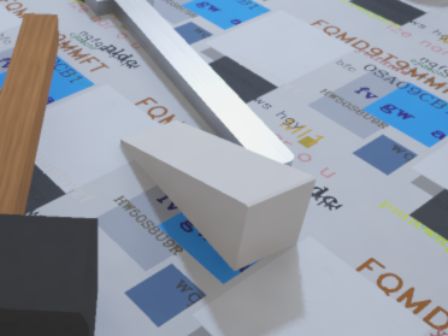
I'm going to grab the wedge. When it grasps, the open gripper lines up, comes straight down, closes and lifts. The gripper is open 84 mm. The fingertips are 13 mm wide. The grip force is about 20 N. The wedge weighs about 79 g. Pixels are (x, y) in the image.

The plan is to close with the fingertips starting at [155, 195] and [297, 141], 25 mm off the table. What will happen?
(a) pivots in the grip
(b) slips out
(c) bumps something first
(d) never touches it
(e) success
e
